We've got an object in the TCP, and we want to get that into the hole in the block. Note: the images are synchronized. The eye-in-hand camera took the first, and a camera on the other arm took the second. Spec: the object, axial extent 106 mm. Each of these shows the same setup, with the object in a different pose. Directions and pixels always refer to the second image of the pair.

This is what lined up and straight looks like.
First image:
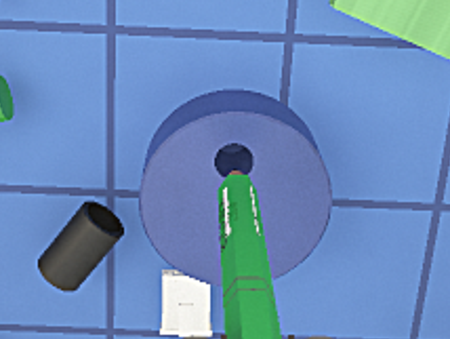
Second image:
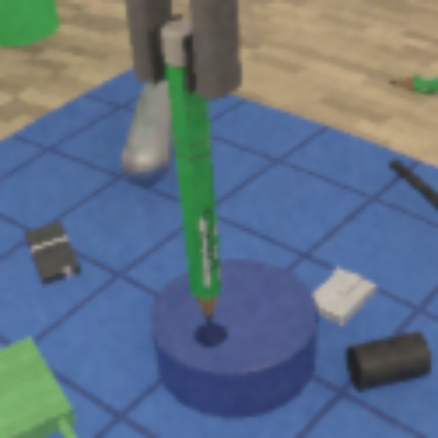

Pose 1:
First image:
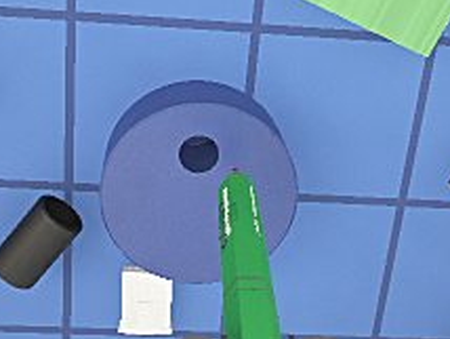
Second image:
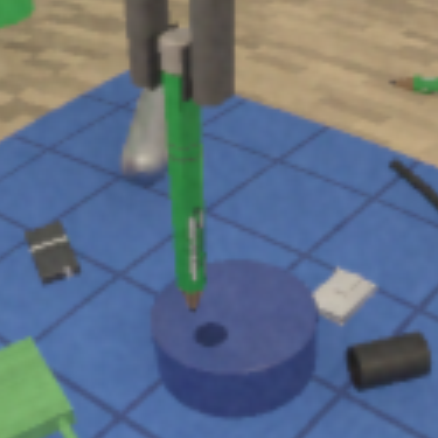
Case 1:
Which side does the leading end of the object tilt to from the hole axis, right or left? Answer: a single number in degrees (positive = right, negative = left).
-2

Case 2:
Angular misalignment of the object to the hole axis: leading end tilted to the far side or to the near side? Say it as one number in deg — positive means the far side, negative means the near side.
2

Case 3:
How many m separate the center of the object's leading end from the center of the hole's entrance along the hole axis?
0.0017 m

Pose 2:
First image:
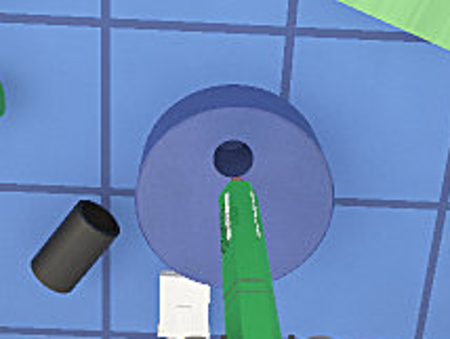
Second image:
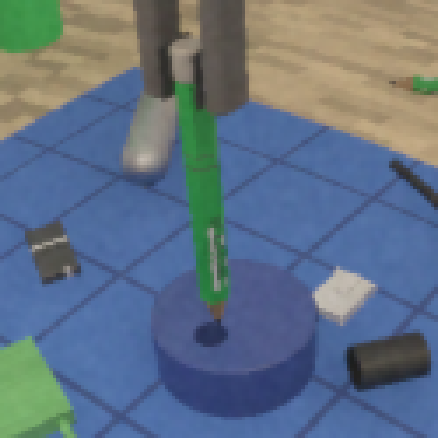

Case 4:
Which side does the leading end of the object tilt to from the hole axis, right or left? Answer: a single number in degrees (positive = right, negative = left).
1

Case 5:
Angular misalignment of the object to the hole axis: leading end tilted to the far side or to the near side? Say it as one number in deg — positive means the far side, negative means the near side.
1

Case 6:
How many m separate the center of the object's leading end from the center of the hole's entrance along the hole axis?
0.0002 m

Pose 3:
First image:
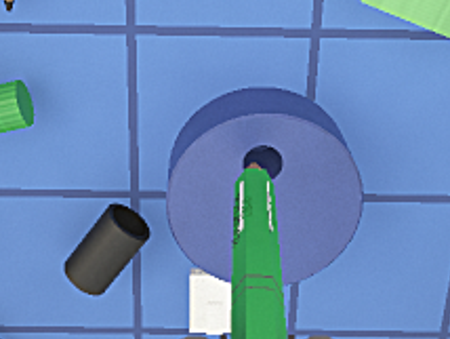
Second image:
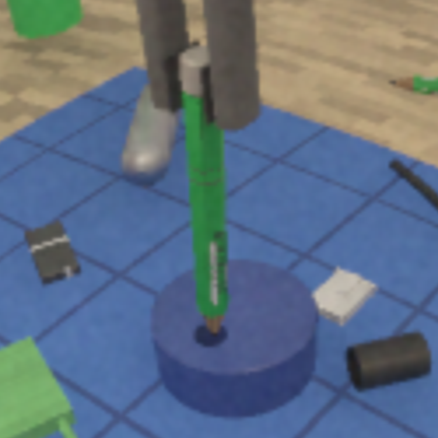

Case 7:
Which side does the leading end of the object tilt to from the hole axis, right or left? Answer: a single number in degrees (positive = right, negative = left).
-2

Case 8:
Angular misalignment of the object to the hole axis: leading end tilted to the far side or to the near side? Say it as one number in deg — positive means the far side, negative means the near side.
3

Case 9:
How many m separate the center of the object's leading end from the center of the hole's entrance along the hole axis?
0.0017 m

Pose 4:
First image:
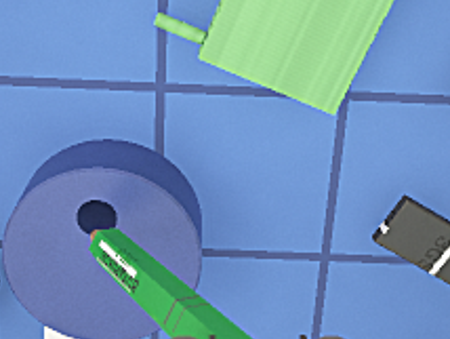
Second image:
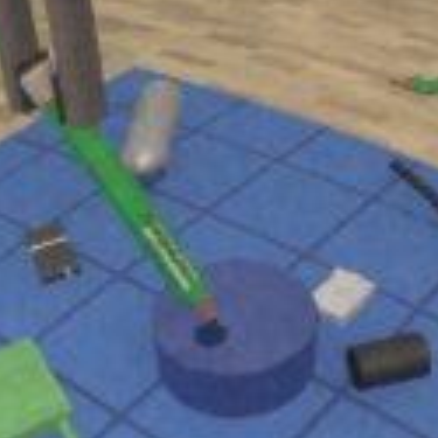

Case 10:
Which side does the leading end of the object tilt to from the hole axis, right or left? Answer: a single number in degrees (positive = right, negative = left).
26

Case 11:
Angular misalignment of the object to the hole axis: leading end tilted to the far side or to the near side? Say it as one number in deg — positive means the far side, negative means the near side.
-10

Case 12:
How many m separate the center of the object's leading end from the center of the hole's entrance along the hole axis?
0.0035 m
